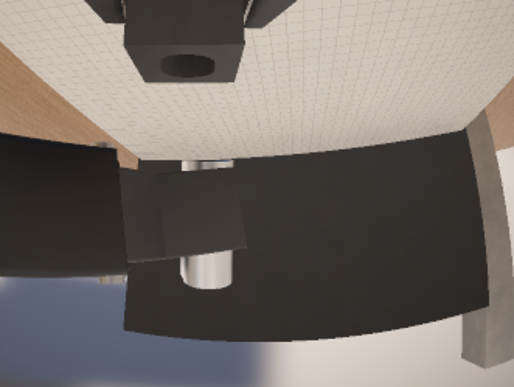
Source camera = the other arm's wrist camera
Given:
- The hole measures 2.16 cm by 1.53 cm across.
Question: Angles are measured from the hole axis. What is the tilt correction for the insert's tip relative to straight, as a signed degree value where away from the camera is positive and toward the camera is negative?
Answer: +4°
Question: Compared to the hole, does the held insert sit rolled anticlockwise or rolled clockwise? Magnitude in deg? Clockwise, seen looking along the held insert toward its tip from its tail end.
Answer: Clockwise, 11°
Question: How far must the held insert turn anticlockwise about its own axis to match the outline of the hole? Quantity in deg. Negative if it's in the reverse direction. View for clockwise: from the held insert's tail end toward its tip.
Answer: +11
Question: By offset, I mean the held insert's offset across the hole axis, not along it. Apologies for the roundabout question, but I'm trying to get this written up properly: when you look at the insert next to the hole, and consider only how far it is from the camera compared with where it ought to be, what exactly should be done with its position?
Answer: Move it closer to the camera
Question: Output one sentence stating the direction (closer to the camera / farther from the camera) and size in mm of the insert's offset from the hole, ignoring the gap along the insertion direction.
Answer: The insert is 4 mm farther from the camera.
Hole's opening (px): (187, 67)
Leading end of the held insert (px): (207, 159)
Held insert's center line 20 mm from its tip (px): (206, 231)
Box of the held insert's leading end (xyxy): [183, 159, 231, 160]
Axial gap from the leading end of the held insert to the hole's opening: 25 mm
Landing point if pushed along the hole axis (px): (206, 71)
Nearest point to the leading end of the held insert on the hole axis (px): (186, 159)
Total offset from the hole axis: 7 mm
